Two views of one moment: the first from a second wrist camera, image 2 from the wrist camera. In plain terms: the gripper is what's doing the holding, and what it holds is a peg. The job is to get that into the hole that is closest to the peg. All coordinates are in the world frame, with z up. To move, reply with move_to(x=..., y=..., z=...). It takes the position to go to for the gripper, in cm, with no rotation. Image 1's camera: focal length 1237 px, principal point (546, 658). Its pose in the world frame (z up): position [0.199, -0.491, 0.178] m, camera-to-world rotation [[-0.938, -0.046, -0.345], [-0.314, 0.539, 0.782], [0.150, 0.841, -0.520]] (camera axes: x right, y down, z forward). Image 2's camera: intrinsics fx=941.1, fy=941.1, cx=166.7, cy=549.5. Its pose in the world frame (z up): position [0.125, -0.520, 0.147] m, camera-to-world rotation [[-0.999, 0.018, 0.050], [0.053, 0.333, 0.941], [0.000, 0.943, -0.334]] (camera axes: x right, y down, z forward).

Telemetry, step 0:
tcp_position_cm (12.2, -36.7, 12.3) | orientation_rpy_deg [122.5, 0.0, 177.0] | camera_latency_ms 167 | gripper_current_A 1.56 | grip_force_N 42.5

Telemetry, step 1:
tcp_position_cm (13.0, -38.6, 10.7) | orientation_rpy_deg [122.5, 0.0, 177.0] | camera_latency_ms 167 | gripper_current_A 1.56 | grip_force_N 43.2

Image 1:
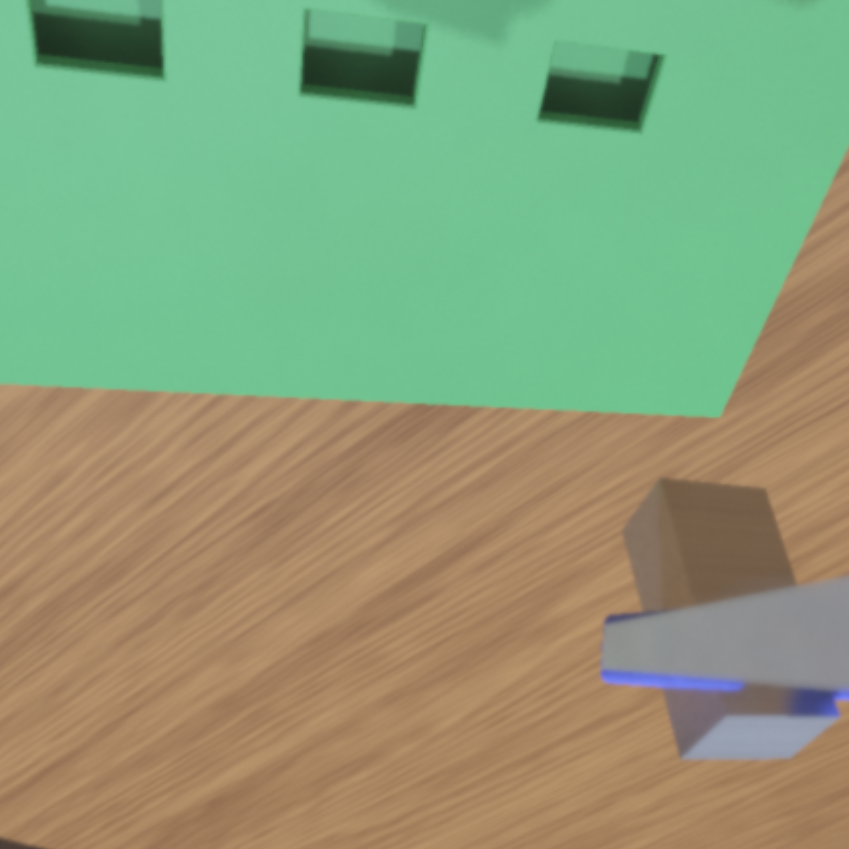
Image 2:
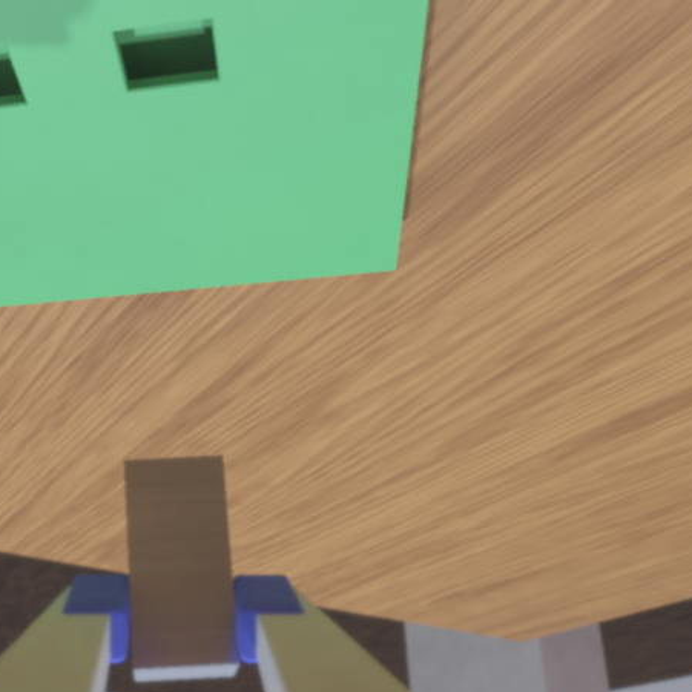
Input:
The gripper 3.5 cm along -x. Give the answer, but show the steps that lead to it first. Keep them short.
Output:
Now at (13.0, -38.6, 10.7)
Move by (-3.5, 0.0, 0.0)
x: 13.0 - 3.5 = 9.5
y: -38.6 + 0.0 = -38.6
z: 10.7 + 0.0 = 10.7
Answer: move_to(x=9.5, y=-38.6, z=10.7)
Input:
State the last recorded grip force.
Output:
43.2 N
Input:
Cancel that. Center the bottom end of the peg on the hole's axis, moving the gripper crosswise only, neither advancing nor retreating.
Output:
move_to(x=13.0, y=-39.2, z=10.7)
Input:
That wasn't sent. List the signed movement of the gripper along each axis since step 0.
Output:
(0.8, -1.9, -1.6)
